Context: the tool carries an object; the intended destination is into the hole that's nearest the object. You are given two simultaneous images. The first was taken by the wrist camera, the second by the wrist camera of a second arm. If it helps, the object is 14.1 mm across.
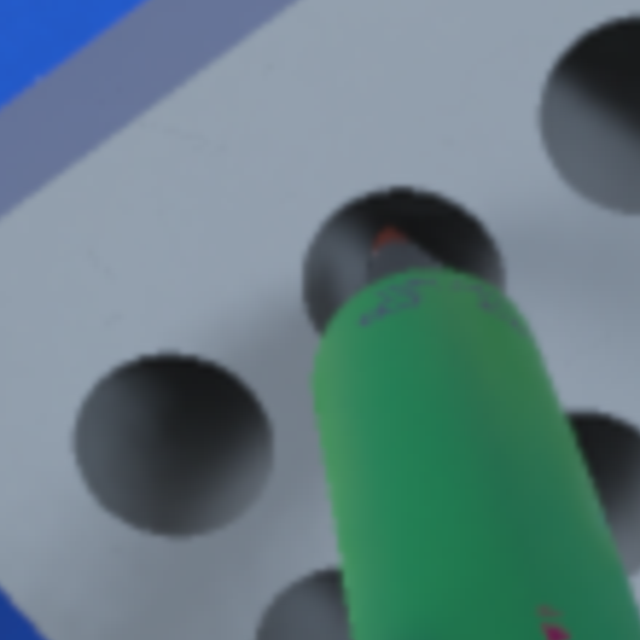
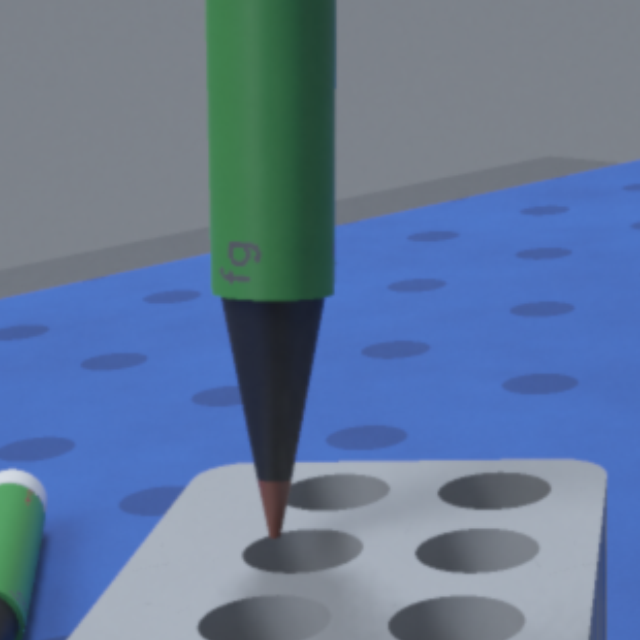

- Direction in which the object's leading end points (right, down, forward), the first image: [-0.14, -0.34, 0.93]
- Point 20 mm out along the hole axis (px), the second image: (287, 385)
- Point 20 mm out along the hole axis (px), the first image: (389, 391)
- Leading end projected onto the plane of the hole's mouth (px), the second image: (275, 545)
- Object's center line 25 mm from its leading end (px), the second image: (273, 323)

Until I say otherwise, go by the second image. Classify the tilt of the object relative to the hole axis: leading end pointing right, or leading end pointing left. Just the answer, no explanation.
Left

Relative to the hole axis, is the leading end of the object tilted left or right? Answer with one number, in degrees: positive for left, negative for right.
5

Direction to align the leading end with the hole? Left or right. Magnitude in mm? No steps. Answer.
3.1 mm right
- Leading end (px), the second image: (274, 536)
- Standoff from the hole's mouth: 1.1 mm
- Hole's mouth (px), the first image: (403, 284)

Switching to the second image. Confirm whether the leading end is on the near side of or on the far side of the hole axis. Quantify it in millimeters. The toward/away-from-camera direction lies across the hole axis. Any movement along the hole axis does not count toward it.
2.4 mm to the far side

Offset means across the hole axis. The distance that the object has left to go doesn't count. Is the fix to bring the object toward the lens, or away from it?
Toward the lens, 2.4 mm.
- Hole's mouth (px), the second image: (302, 550)
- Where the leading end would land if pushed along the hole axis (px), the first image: (390, 233)
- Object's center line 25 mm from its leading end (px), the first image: (422, 360)
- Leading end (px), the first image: (389, 238)

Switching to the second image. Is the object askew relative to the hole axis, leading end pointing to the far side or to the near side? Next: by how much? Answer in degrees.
6° to the near side

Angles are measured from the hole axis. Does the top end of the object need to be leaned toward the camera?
Yes
